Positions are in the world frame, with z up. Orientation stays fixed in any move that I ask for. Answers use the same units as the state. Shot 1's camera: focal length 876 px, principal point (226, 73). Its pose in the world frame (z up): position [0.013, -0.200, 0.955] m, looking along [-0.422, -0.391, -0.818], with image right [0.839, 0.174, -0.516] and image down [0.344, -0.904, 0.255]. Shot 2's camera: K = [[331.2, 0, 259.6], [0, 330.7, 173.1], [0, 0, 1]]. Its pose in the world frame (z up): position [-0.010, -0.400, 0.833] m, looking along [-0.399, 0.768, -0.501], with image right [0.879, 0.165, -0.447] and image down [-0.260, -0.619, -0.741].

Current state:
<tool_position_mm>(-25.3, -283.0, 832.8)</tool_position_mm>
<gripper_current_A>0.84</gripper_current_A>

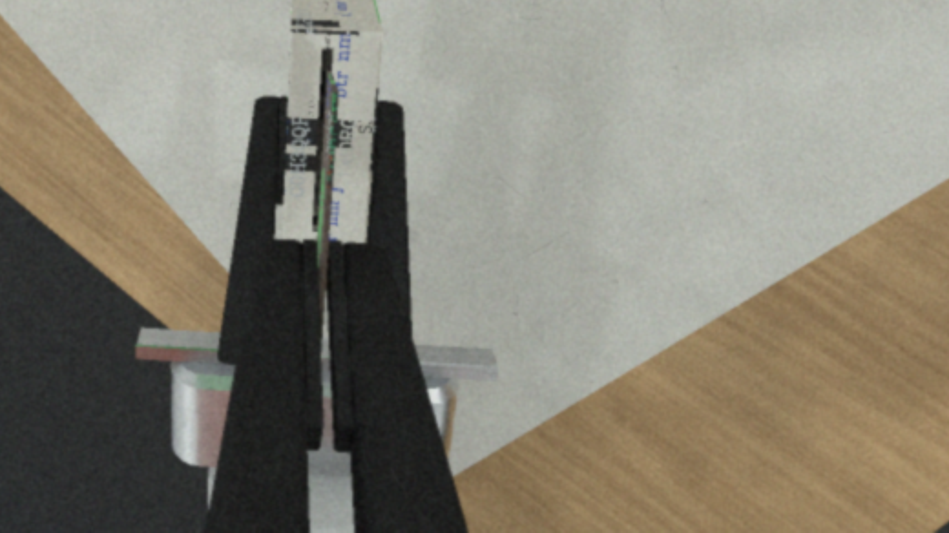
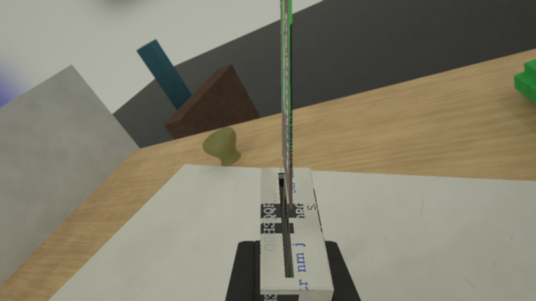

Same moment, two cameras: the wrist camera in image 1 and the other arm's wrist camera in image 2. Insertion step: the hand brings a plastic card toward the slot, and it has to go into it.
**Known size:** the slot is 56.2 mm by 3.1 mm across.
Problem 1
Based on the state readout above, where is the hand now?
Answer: (-25.3, -283.0, 832.8)
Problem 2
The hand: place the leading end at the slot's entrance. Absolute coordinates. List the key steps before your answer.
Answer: Now at (-25.3, -283.0, 832.8)
Move by (-8.5, -0.6, -17.7)
x: -25.3 - 8.5 = -33.8
y: -283.0 - 0.6 = -283.6
z: 832.8 - 17.7 = 815.1
Answer: (-33.8, -283.6, 815.1)
